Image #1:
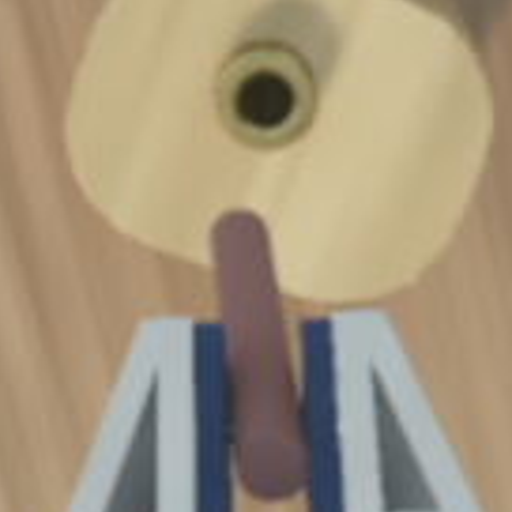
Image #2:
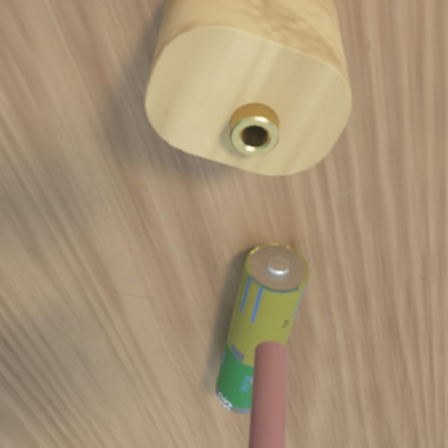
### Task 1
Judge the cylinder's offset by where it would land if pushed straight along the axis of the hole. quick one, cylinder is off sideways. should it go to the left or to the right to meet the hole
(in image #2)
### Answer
to the left

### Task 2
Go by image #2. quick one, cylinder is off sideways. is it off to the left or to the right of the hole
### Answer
to the right

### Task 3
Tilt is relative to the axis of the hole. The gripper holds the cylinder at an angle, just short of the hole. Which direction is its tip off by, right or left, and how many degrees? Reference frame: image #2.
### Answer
Right, 3 degrees

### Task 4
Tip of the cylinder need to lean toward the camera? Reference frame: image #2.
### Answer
Yes

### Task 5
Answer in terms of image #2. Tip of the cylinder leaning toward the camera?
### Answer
No

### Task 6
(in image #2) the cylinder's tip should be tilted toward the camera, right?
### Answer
yes

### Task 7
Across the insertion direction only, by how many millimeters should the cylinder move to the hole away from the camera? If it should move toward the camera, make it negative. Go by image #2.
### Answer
-1 mm

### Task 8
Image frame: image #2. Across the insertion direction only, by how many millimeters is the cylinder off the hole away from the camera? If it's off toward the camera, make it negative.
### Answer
+1 mm
